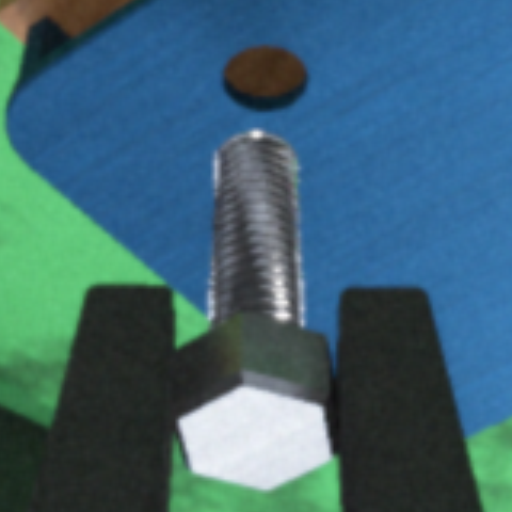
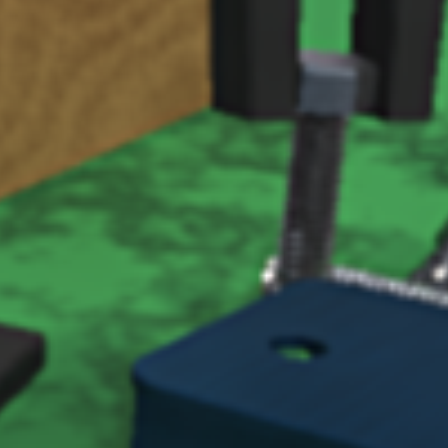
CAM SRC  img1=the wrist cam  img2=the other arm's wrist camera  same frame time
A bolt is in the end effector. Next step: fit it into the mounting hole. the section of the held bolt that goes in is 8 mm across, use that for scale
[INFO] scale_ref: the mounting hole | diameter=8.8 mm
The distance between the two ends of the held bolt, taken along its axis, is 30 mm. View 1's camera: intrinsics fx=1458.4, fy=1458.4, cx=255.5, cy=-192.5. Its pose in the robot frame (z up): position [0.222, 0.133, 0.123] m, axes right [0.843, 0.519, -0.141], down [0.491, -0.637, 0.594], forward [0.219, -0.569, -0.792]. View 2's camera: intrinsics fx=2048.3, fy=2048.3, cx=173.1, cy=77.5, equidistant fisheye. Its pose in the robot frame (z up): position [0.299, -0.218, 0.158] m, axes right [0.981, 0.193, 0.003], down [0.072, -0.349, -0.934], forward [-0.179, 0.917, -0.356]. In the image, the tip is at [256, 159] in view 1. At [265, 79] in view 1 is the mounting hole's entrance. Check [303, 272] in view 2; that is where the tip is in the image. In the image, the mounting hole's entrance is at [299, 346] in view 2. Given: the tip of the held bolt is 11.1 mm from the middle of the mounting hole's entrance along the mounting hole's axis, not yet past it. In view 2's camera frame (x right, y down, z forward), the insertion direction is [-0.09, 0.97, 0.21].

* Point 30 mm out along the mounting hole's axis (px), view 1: [266, 319]
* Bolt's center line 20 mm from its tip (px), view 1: [256, 332]
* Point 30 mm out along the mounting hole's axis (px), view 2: [323, 139]
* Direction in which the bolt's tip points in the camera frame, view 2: [-0.09, 0.97, 0.21]
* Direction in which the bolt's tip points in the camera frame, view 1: [0.00, -0.51, 0.86]

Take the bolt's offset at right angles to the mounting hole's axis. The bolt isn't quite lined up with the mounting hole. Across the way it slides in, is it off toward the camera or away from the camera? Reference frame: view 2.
toward

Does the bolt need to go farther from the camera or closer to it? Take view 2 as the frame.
Farther from the camera, by 1 mm.
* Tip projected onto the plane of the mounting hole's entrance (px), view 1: [256, 81]
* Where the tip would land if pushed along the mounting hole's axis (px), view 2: [294, 347]

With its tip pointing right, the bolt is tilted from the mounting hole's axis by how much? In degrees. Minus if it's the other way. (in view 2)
0.0

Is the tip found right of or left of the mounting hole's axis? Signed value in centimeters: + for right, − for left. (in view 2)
-0.1

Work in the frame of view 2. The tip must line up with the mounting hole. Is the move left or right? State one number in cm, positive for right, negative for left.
0.1
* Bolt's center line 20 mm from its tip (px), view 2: [319, 131]
